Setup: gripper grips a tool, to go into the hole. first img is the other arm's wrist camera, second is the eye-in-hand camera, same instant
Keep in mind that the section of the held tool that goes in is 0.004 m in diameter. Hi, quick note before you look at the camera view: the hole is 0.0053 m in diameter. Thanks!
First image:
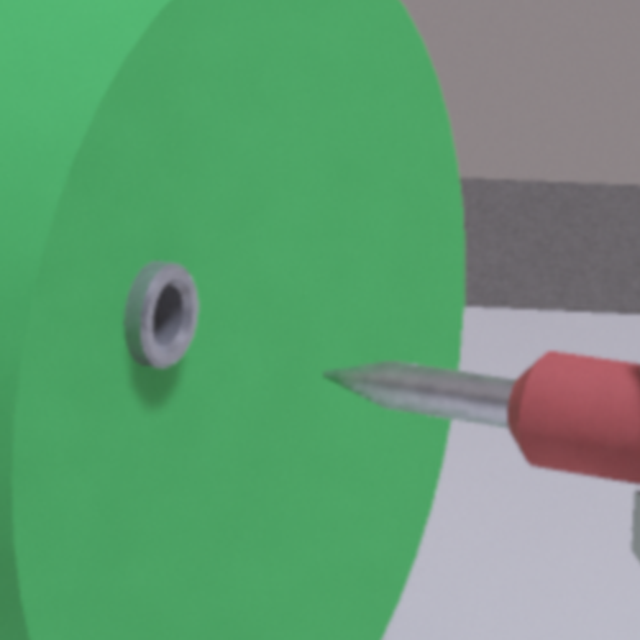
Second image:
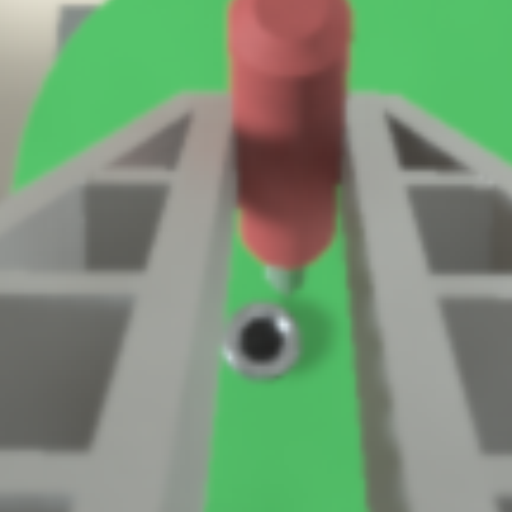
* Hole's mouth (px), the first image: [172, 316]
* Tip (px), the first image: [324, 374]
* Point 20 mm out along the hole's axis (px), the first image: [379, 347]
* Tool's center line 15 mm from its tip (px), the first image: [487, 400]
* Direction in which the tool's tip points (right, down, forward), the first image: [-0.85, -0.16, 0.51]
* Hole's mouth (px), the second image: [261, 337]
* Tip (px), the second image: [287, 293]
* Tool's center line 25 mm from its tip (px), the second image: [288, 201]
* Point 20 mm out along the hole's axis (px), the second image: [259, 276]
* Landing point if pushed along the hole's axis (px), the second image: [286, 337]
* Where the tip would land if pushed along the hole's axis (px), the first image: [171, 349]
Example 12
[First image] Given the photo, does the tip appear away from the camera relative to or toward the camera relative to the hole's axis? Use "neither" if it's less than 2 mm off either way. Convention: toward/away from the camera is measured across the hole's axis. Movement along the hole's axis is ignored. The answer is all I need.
neither
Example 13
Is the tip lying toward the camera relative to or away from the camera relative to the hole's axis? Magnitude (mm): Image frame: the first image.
1 mm away
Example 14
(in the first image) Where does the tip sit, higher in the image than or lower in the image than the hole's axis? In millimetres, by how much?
3 mm lower
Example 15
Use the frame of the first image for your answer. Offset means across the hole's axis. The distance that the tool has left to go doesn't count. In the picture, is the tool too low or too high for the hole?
It's too low in the picture.
